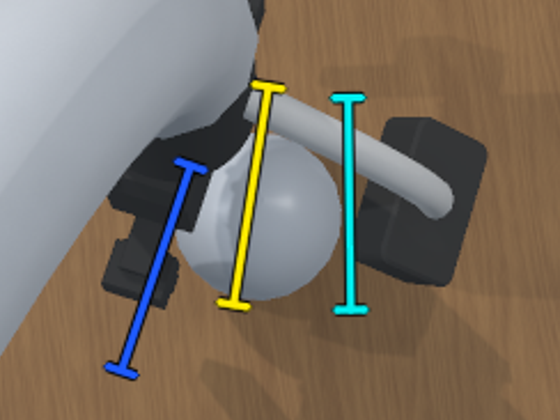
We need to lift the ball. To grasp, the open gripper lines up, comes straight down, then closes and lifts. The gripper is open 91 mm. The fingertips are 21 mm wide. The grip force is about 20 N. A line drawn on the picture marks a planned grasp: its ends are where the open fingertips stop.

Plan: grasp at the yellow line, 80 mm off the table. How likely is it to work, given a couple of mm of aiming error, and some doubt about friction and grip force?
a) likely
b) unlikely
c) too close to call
b
